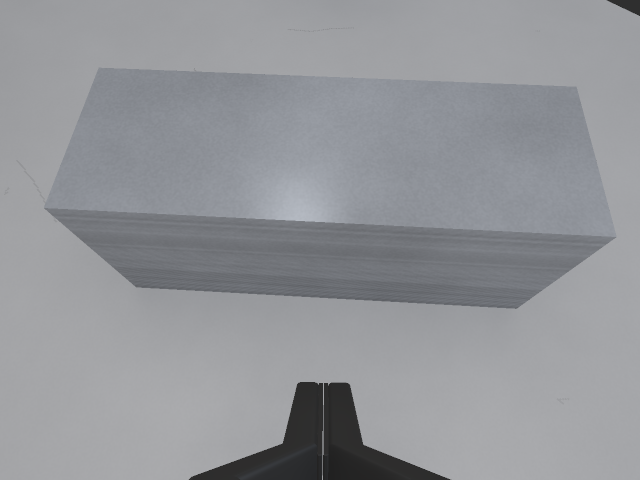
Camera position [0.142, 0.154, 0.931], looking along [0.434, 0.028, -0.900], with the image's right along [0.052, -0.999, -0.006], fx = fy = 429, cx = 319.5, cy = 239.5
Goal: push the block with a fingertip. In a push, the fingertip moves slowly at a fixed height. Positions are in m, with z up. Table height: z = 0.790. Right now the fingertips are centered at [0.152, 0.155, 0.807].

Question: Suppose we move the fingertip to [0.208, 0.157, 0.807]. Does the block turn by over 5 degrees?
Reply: No

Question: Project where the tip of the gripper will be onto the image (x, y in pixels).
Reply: [326, 225]

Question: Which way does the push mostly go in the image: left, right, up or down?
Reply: up
